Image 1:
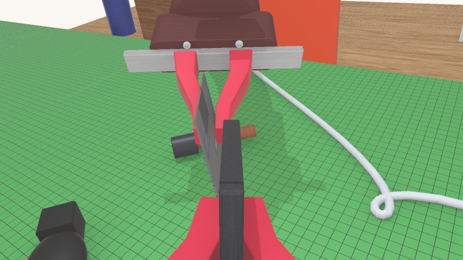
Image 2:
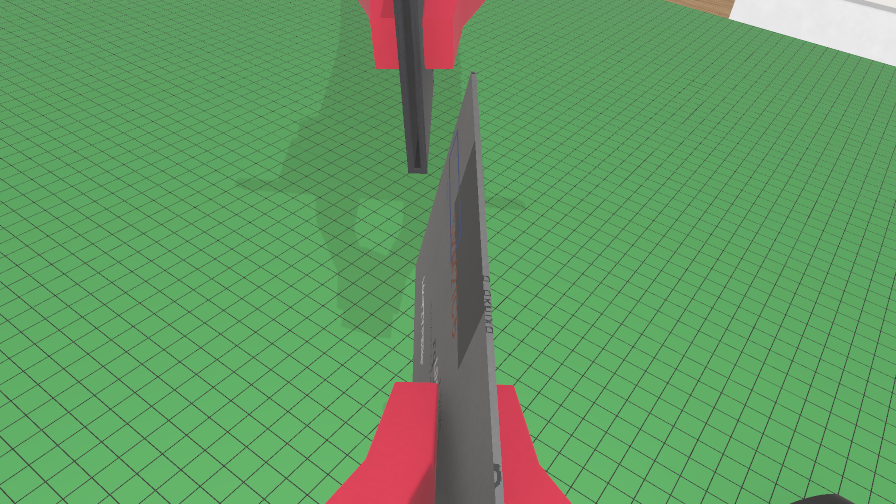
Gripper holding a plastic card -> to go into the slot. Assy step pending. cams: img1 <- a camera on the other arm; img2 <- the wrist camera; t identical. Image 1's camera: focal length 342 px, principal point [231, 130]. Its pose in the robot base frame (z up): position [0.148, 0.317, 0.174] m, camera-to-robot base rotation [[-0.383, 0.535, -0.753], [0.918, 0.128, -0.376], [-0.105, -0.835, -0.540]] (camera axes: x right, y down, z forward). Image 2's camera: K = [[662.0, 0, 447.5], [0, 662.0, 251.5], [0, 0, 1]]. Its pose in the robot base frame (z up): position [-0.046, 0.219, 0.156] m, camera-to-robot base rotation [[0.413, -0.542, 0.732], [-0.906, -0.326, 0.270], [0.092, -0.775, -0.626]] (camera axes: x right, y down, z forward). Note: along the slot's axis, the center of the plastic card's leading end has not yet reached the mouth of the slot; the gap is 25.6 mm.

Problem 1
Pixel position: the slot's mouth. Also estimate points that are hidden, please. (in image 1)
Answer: [231, 203]
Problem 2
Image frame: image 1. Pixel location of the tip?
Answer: [213, 182]
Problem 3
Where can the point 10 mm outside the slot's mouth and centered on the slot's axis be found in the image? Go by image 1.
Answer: [231, 187]
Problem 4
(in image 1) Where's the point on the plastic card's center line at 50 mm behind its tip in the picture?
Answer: [214, 135]
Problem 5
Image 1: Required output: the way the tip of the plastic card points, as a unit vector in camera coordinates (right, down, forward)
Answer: [0.04, 0.37, -0.93]
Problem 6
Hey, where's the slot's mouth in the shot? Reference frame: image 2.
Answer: [410, 76]
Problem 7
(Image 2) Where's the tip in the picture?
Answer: [441, 182]
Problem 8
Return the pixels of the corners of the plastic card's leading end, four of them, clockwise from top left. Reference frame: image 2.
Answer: [469, 77], [474, 77], [420, 261], [416, 261]
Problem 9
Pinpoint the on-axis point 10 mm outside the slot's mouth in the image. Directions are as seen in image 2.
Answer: [407, 104]
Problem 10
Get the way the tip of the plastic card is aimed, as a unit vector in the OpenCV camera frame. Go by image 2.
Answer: [-0.01, -0.76, 0.64]
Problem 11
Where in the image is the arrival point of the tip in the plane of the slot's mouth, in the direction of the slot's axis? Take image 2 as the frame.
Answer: [445, 104]
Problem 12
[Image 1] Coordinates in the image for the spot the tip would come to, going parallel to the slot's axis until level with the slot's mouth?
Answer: [209, 222]
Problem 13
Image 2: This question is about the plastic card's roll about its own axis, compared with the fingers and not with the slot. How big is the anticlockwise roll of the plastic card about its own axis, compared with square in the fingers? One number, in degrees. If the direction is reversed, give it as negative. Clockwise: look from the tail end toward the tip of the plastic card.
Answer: -12
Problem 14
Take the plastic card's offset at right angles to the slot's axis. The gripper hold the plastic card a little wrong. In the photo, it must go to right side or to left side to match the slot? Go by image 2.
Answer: Left side
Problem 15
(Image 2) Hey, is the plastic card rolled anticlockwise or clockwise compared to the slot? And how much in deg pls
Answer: Clockwise, 13°
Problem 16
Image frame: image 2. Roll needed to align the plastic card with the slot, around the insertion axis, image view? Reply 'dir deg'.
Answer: ccw 13
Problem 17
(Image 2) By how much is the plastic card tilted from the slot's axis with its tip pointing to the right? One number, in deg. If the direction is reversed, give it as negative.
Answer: -2
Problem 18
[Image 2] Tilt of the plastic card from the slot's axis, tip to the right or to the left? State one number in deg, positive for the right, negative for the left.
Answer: -2
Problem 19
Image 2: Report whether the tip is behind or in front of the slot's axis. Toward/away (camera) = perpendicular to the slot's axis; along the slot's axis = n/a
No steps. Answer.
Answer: Behind
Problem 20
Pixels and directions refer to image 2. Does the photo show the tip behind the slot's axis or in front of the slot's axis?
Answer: Behind
